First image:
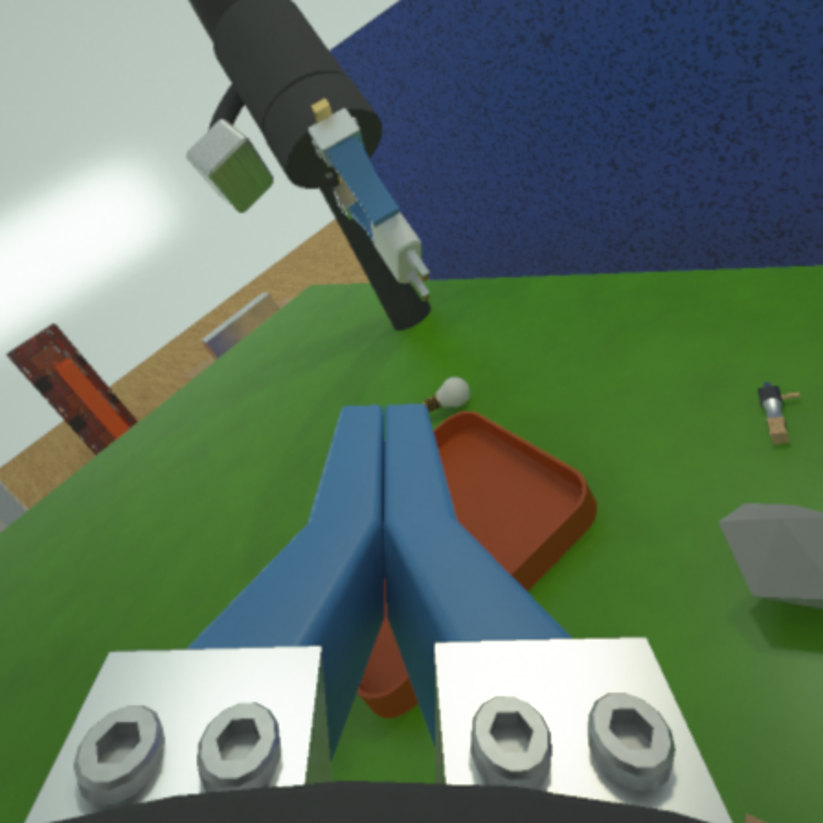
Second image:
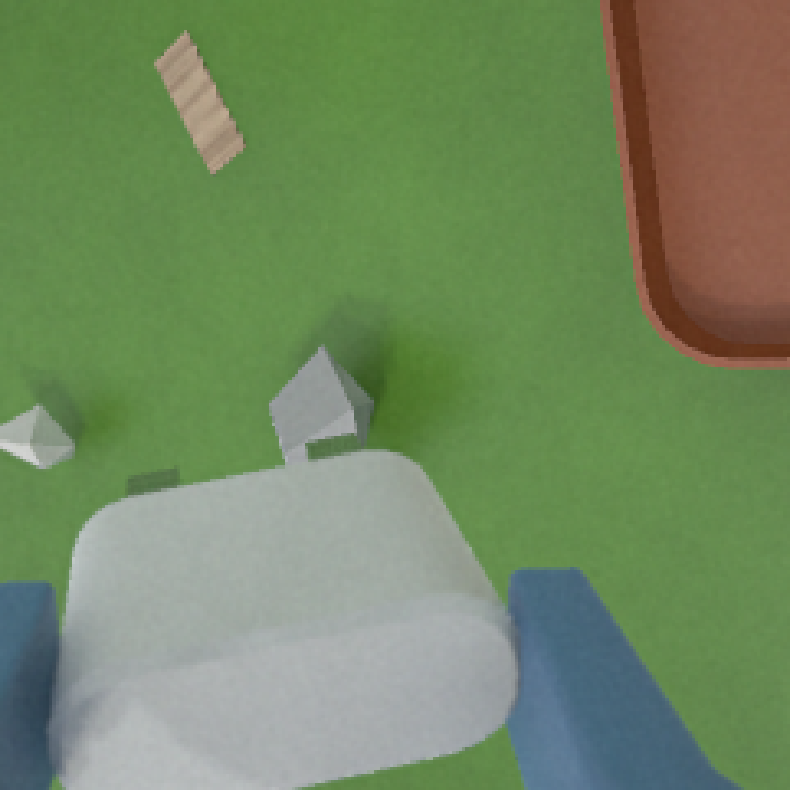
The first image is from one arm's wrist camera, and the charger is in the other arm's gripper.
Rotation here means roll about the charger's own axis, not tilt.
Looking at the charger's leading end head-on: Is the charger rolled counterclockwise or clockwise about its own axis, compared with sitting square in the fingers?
clockwise
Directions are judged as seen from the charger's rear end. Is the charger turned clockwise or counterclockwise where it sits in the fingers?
counterclockwise
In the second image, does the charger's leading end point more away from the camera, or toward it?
away
